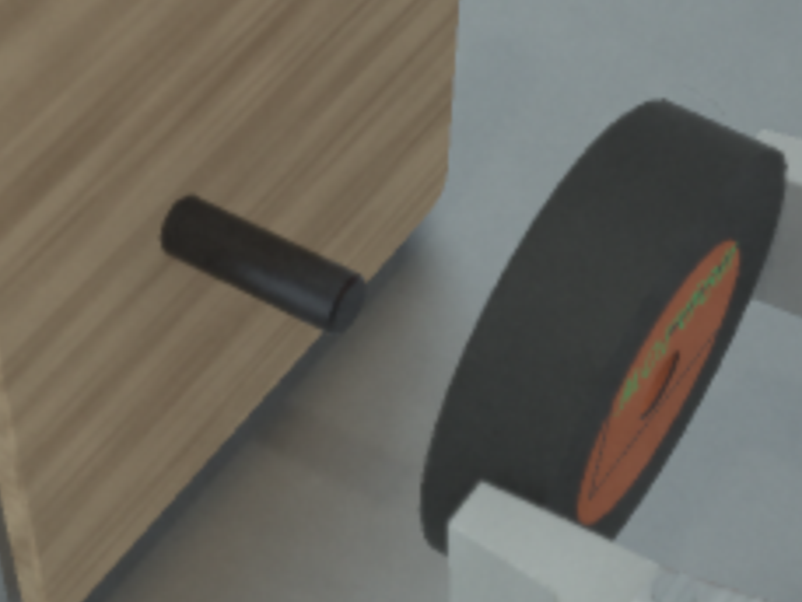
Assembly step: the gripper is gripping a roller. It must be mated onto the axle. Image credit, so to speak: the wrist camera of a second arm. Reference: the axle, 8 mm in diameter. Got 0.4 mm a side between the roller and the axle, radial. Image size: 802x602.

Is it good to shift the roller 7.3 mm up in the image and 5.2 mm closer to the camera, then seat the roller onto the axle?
Not yet. That move goes the wrong way. Move the roller 7.3 mm down in the image and 5.2 mm closer to the camera. Then slide it straight on.
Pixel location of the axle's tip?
[350, 306]
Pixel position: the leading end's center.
[548, 330]
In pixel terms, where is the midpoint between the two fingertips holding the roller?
[611, 375]
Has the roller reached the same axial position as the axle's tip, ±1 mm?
no
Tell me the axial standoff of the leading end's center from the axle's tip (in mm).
21.4 mm
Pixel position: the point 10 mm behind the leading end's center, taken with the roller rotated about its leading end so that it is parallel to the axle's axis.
[625, 366]
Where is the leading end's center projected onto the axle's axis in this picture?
[508, 383]
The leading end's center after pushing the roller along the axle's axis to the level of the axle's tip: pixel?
[391, 257]
